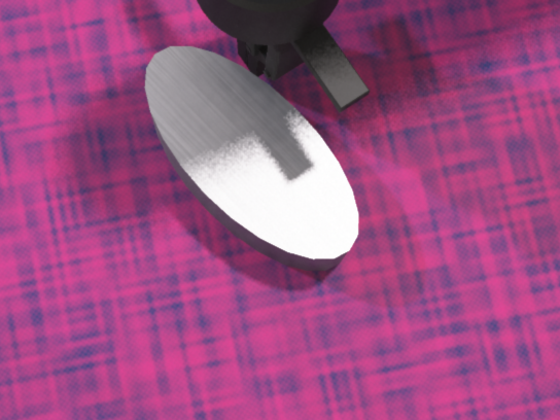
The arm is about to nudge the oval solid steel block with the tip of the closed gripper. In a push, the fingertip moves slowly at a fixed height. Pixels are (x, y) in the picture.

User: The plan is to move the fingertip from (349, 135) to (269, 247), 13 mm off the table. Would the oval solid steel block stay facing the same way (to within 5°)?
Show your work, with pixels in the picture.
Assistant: In the picture, it goes mostly down.
The center of mass is at (250, 161). Projected to the push's height, it's at (249, 165).
The push's line passes right of the center of mass.
Pushing down, right of the center of mass, turns it clockwise.
Answer: No
